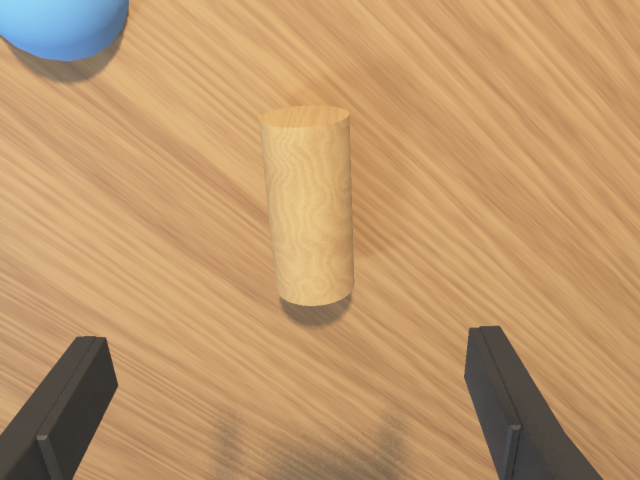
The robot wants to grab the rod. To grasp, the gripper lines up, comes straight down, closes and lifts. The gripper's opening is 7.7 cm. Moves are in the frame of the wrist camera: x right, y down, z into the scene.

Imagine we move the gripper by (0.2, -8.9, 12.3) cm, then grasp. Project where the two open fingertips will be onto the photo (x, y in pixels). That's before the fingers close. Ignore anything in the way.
(221, 98) and (395, 92)

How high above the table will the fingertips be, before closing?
1.0 cm

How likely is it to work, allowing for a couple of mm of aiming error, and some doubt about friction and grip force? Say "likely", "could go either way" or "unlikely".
unlikely

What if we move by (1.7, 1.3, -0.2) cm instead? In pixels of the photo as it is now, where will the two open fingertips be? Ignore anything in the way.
(187, 423) and (547, 415)

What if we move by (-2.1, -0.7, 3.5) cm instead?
(86, 309) and (357, 302)

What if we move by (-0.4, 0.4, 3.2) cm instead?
(142, 351) and (421, 344)

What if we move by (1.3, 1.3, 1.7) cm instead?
(192, 396) and (501, 389)

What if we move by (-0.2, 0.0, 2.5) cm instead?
(142, 340) and (434, 332)

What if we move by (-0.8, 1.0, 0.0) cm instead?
(75, 405) and (427, 397)

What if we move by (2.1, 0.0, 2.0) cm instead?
(223, 343) and (525, 335)
